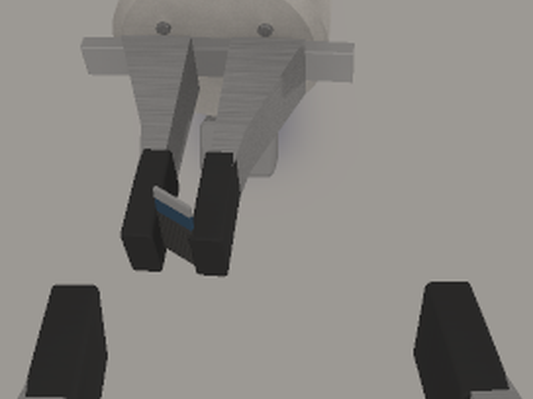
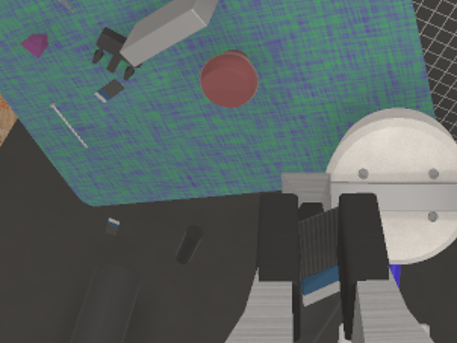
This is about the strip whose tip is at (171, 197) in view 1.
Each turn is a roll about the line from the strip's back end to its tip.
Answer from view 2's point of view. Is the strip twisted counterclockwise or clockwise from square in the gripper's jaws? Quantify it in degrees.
counterclockwise, 28°
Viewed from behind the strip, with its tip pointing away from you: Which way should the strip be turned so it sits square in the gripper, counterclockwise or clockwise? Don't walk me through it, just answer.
clockwise
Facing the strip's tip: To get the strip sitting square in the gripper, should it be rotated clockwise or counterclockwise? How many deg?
counterclockwise, 28°
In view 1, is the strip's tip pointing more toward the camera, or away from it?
toward
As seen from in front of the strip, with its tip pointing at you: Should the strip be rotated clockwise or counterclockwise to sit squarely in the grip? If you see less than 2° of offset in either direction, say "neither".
counterclockwise
